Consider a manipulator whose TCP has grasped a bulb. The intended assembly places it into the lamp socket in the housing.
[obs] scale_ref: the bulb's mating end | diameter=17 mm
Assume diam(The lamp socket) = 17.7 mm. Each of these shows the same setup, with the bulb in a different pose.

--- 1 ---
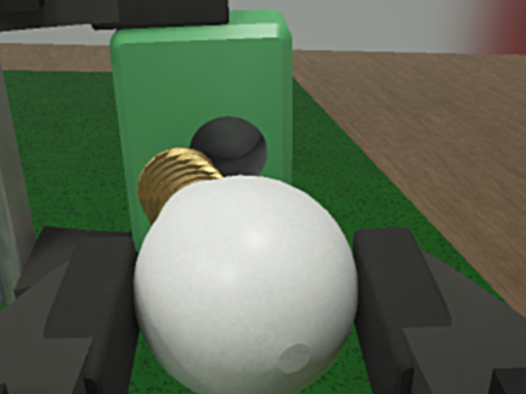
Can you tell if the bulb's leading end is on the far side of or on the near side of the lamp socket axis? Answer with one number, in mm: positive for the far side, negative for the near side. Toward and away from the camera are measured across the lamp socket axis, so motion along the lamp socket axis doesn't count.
+1.6
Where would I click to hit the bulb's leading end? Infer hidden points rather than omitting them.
(175, 183)
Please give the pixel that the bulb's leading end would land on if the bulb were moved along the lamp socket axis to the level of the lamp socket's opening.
(180, 156)

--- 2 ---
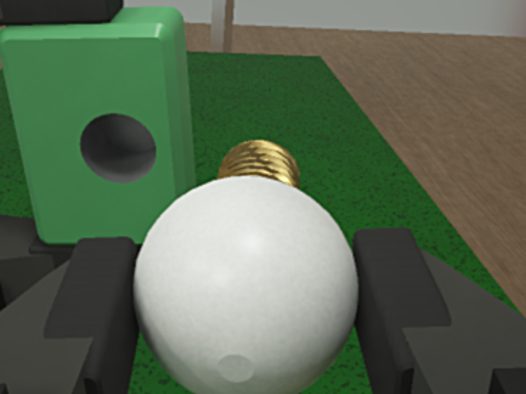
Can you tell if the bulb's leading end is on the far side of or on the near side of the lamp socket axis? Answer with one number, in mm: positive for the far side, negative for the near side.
-10.0
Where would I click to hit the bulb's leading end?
(259, 175)
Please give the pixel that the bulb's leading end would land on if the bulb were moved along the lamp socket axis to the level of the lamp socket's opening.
(260, 150)

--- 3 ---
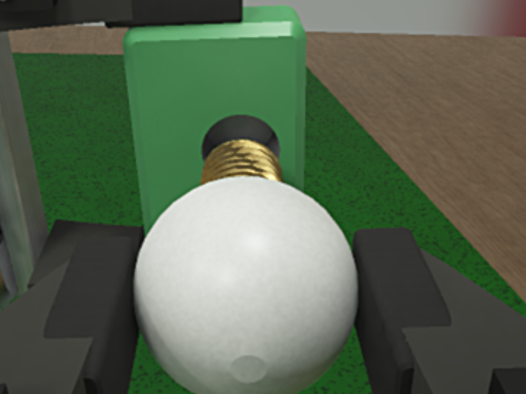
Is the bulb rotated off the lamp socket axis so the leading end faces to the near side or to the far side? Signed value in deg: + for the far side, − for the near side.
0
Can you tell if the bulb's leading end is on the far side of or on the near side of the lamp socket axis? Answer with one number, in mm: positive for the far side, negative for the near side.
0.0
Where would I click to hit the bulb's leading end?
(241, 174)
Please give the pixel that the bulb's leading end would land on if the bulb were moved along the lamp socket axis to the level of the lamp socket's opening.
(240, 151)

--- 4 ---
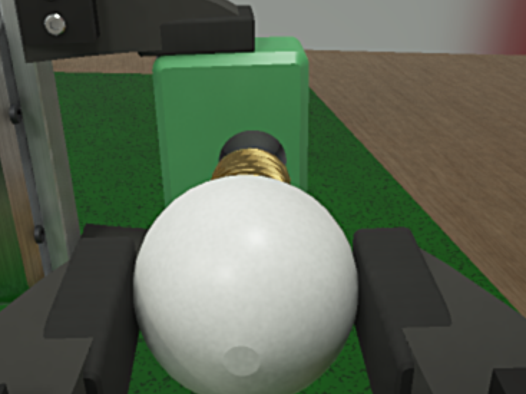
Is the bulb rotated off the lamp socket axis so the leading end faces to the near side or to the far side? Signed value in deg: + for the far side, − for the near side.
+2
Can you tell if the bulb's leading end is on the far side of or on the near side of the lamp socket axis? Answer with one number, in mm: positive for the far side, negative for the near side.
-8.9
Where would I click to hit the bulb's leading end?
(250, 184)
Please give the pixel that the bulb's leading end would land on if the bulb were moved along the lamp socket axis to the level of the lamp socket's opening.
(247, 130)

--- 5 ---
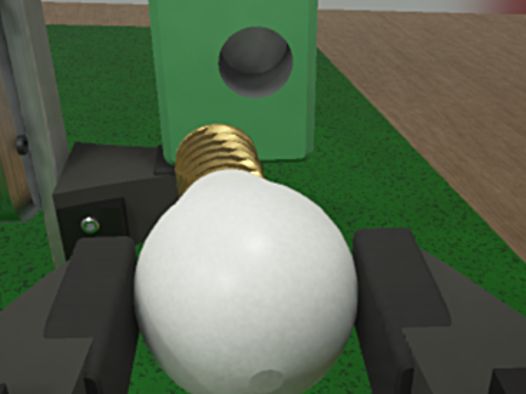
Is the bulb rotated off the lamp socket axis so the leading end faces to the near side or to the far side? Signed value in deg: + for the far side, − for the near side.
-6
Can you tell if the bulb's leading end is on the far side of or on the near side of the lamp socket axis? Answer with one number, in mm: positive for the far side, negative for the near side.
+10.2
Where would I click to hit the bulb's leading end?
(215, 157)
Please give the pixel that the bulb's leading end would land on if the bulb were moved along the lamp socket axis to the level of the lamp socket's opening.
(217, 104)

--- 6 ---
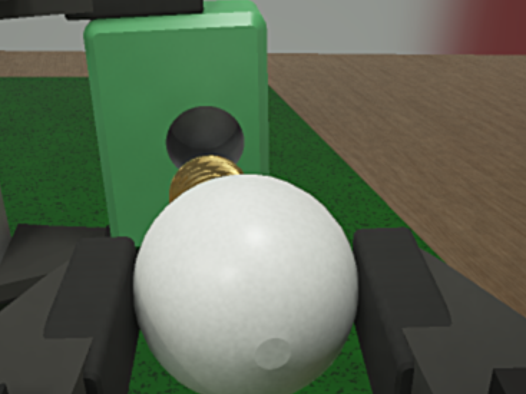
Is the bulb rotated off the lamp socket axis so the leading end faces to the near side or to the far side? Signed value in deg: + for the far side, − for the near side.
+4
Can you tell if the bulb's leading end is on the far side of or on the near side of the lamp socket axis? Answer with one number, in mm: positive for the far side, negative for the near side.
+5.6
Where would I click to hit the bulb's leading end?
(207, 191)
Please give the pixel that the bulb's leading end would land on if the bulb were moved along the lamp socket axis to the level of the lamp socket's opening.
(206, 165)

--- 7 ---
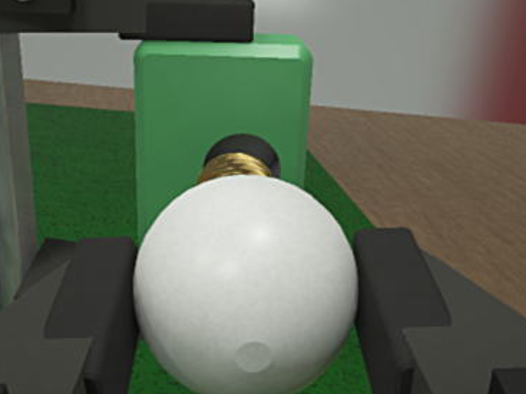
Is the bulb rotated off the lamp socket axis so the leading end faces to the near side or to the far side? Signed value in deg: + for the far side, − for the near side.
-1
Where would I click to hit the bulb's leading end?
(234, 188)
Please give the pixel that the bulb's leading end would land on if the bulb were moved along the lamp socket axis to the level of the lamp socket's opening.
(234, 170)

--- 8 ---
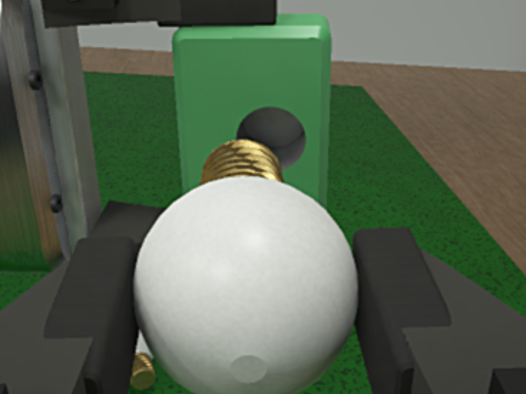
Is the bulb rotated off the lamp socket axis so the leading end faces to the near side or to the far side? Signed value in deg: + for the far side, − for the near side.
-2
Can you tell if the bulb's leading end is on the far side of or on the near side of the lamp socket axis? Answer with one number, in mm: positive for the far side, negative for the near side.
-2.8
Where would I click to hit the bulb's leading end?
(241, 174)
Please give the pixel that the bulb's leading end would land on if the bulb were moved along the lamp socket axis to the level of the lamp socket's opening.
(252, 126)
